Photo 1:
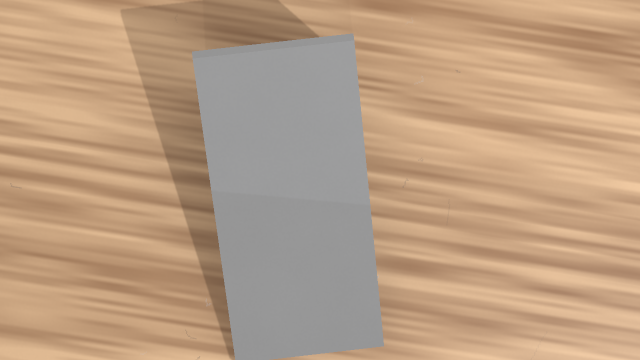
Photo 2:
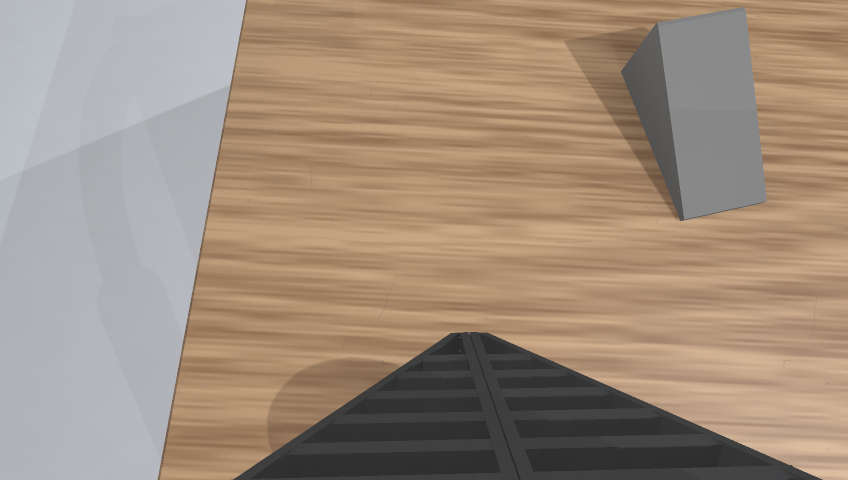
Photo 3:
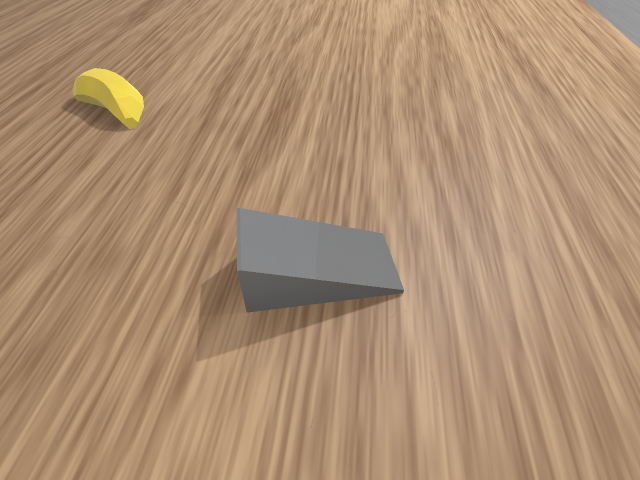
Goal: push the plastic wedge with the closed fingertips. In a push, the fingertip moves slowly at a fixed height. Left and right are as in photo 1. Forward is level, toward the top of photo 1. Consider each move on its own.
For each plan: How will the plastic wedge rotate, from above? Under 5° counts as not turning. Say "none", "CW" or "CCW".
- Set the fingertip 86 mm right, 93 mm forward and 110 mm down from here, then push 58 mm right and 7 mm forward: CCW
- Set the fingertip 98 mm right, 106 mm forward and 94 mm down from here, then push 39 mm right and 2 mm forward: none
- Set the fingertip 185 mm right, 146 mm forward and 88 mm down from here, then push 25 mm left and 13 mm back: CCW
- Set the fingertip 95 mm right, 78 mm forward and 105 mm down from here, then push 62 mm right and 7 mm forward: CCW
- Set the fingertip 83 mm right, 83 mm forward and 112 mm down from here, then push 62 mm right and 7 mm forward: CCW
